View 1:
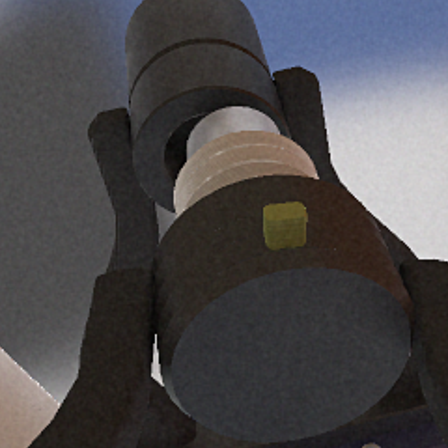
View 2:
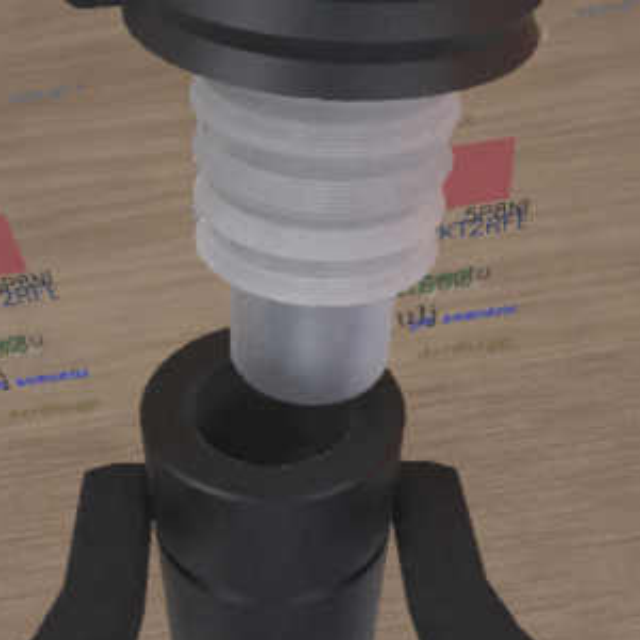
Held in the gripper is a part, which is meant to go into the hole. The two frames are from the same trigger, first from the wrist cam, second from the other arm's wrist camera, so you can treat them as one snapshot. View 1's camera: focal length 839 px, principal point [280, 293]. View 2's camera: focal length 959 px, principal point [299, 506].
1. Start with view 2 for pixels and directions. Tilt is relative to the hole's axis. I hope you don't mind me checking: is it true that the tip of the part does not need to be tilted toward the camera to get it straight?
Yes

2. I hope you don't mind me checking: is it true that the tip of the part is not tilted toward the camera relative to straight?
No

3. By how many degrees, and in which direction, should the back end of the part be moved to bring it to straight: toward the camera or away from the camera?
2°, toward the camera

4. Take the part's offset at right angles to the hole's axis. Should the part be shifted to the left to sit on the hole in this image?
Yes

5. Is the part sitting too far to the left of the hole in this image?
No

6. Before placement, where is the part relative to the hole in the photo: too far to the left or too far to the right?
It's too far to the right.

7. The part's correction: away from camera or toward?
Toward the camera.

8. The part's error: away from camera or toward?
Away from the camera.

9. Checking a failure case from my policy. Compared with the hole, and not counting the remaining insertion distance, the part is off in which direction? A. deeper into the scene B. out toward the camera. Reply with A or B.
A
